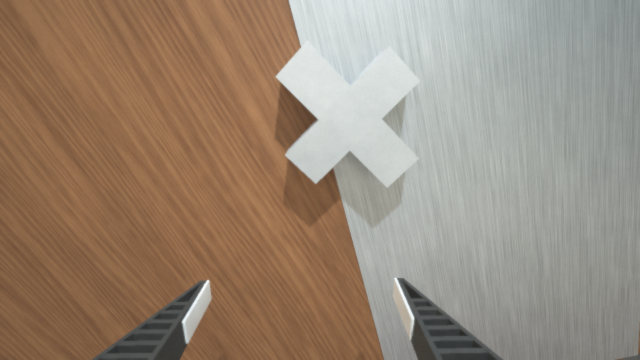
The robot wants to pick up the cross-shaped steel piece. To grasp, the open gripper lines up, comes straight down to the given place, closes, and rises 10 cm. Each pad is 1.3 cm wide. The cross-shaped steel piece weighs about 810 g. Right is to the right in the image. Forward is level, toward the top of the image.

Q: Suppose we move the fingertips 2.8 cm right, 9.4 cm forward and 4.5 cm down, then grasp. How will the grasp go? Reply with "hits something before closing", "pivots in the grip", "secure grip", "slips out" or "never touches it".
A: secure grip

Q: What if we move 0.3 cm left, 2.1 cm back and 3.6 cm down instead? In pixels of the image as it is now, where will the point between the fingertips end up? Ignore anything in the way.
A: [300, 281]

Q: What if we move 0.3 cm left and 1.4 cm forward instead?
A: [295, 267]

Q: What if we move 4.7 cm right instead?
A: [384, 288]

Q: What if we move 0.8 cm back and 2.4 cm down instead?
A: [304, 275]

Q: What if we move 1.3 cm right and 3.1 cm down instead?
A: [324, 259]

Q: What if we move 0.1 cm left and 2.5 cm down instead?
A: [302, 264]

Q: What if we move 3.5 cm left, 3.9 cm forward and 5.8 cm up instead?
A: [188, 302]
